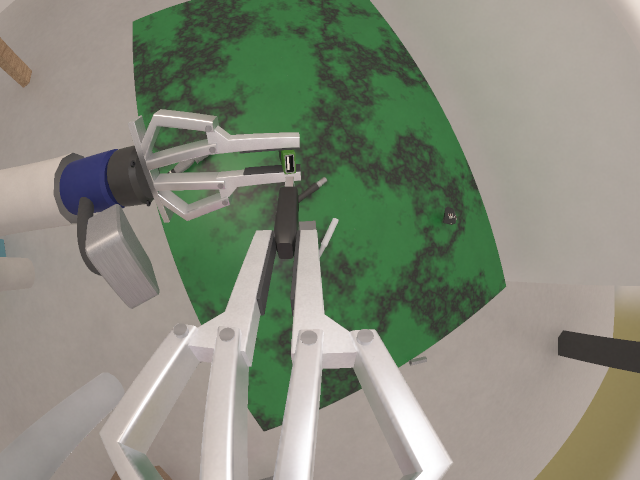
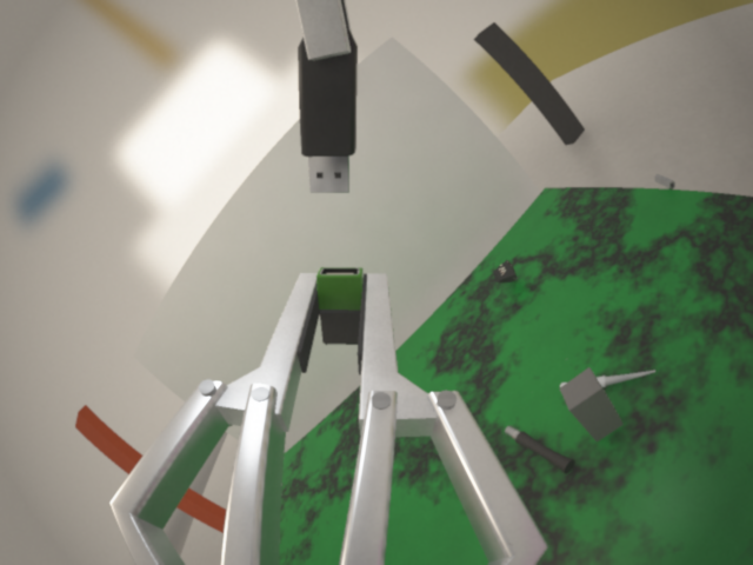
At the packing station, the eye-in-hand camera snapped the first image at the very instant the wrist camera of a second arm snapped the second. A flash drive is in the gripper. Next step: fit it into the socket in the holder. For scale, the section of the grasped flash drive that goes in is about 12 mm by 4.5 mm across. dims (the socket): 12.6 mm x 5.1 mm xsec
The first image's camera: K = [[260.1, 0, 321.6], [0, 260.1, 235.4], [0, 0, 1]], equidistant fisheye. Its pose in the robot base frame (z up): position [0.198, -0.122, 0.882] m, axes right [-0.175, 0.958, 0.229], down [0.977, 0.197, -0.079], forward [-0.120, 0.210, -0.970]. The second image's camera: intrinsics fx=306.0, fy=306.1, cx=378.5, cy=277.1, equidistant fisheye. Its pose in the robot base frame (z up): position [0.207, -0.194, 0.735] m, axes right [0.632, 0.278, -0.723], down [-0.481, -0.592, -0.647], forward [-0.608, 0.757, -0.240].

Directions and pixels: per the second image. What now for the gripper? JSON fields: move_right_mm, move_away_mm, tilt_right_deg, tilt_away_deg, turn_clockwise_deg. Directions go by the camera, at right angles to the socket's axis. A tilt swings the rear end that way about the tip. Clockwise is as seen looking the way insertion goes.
{"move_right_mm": 1.9, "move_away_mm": 4.0, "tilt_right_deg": 0, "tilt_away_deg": 13, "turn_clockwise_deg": 0}

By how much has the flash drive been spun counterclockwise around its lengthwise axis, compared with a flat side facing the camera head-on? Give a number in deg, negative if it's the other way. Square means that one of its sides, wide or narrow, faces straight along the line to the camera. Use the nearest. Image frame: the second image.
-9
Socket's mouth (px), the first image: (289, 163)
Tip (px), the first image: (290, 185)
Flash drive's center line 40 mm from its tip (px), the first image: (286, 235)
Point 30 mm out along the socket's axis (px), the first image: (298, 187)
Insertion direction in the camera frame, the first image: [-0.26, -0.66, 0.70]
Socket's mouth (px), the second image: (339, 271)
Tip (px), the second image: (330, 190)
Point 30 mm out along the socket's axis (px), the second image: (336, 184)
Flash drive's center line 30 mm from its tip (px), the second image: (328, 92)
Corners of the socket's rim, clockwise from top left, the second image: (323, 268), (358, 268), (357, 274), (320, 274)
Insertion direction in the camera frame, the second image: [0.00, 0.91, 0.41]
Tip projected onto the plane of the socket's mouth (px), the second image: (334, 276)
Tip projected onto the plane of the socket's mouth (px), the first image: (283, 163)
